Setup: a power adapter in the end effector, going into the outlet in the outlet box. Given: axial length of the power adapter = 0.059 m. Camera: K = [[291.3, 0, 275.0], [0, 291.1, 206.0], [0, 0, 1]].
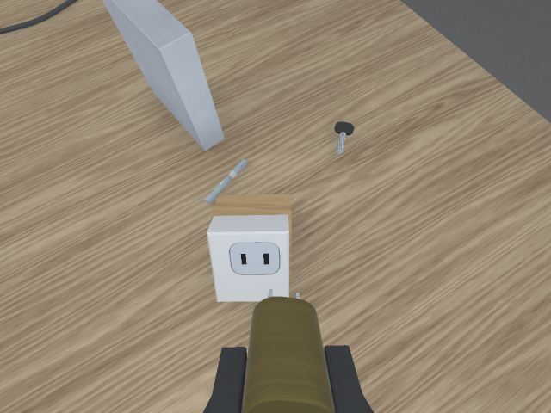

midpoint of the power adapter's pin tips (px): (283, 295)
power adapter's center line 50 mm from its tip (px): (286, 399)
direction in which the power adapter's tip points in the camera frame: [0.00, -0.37, 0.93]
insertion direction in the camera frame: [0.01, -0.44, 0.90]

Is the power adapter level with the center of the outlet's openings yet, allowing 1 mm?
no
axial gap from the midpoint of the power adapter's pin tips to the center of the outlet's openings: 29.1 mm
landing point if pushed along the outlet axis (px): (282, 258)

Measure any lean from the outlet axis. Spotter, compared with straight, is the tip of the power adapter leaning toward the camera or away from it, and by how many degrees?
Away from the camera, 4.3°

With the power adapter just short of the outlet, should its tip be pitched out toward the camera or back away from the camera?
Out toward the camera

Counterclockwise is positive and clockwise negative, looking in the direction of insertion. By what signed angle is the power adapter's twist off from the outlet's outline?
-10.4°

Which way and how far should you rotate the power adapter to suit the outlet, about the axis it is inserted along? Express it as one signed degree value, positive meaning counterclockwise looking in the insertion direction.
+10.4°

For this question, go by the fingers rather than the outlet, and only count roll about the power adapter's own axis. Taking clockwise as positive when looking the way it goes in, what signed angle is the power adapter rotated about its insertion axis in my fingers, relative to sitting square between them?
10.4°

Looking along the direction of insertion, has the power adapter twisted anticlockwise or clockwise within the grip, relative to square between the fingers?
clockwise

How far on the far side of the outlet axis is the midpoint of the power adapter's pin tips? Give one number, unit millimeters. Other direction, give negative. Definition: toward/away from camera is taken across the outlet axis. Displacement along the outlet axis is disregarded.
-1.3

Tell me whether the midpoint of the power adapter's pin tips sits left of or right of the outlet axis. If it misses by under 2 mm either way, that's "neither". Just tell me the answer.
right

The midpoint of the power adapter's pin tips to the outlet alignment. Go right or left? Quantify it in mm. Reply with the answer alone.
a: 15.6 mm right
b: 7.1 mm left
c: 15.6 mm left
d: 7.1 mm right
c

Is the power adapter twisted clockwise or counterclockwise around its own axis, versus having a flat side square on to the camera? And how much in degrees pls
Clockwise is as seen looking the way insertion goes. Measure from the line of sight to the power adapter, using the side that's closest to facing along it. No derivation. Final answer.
clockwise, 11.1 degrees
